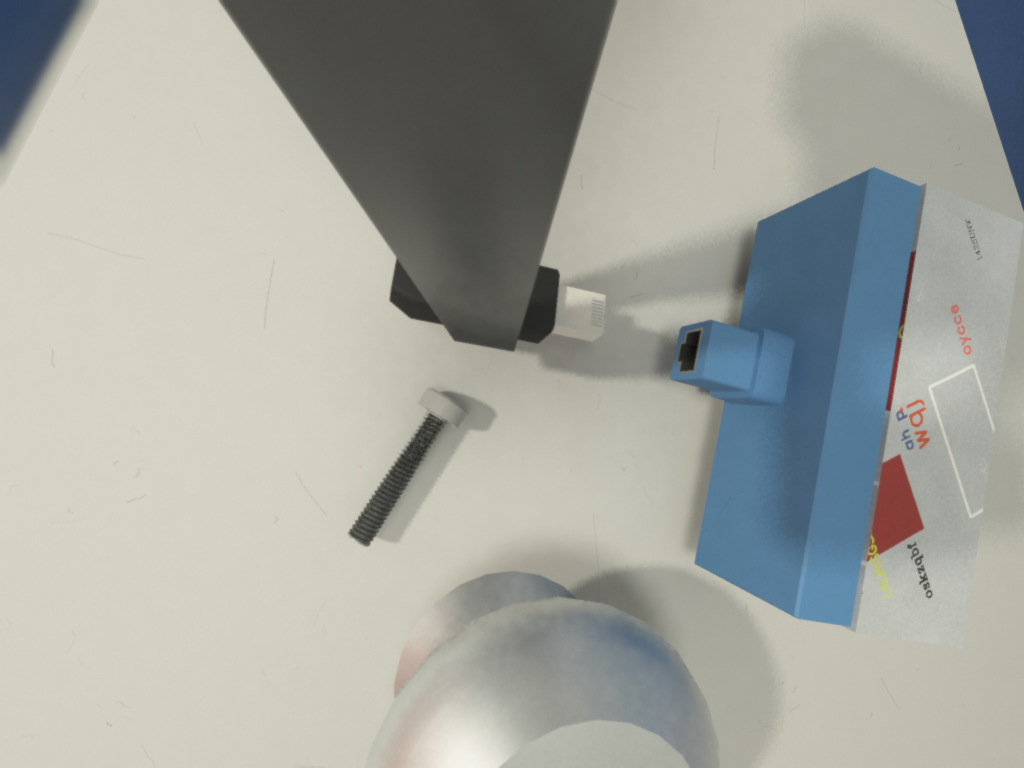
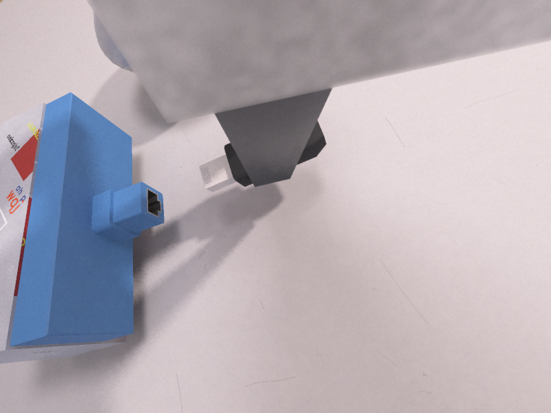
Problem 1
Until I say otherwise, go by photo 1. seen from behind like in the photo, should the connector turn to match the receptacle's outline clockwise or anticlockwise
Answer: clockwise
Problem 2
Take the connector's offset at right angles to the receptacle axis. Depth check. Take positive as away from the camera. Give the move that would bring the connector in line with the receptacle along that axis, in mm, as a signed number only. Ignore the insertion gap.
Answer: +3.7
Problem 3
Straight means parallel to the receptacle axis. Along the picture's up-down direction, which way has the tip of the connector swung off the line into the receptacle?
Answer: Upward
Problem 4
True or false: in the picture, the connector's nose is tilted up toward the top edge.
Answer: True
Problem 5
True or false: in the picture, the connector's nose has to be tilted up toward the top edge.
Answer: False
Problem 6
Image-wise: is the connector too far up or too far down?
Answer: Too far up
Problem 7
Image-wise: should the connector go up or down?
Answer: Down
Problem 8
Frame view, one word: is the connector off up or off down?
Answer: up
